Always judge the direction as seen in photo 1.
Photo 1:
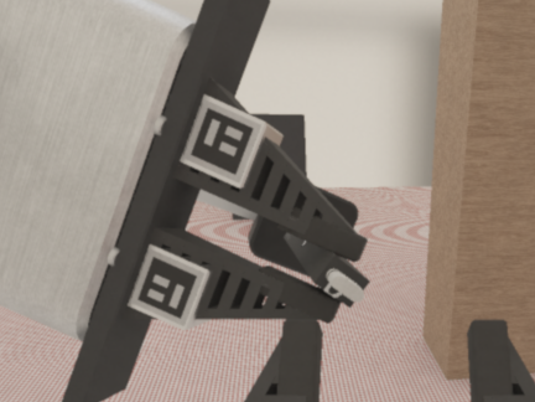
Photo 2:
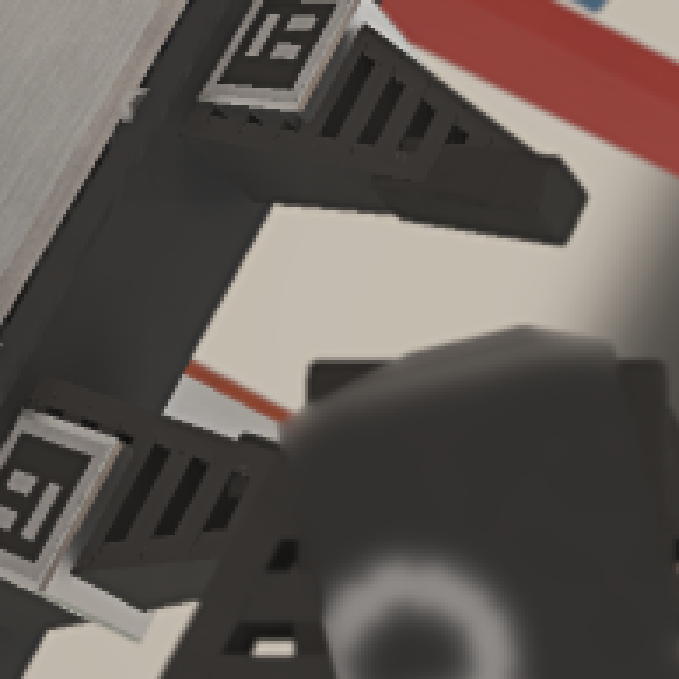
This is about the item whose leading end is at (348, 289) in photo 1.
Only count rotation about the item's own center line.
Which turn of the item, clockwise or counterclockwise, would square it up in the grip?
counterclockwise

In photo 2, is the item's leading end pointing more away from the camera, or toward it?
away
